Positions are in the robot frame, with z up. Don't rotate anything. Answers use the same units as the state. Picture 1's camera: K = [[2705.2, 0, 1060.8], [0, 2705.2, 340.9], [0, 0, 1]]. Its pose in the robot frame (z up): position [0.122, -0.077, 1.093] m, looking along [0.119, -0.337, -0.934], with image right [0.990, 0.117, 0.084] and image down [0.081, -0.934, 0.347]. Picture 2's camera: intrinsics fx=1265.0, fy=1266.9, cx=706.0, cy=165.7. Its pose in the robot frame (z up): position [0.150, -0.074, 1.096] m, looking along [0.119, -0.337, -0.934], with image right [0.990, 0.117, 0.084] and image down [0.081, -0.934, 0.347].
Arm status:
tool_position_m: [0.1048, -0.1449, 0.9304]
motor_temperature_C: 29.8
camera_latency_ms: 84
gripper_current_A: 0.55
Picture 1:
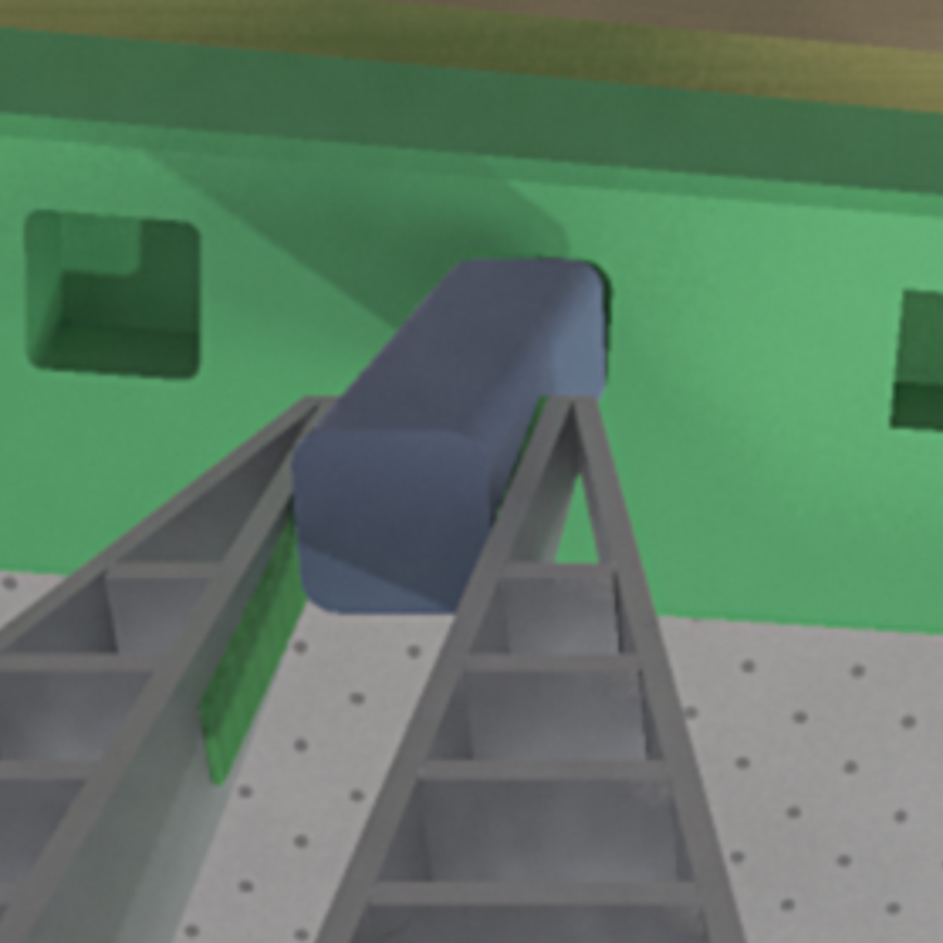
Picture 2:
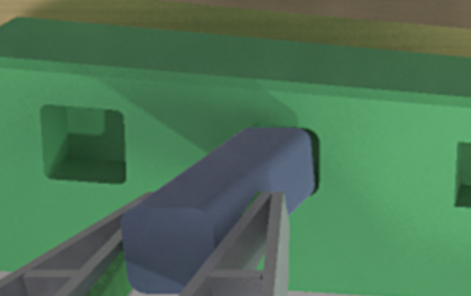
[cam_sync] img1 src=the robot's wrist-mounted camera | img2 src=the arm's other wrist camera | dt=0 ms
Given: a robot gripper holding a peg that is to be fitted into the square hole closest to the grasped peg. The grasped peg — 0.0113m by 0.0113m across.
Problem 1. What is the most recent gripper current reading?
0.55 A
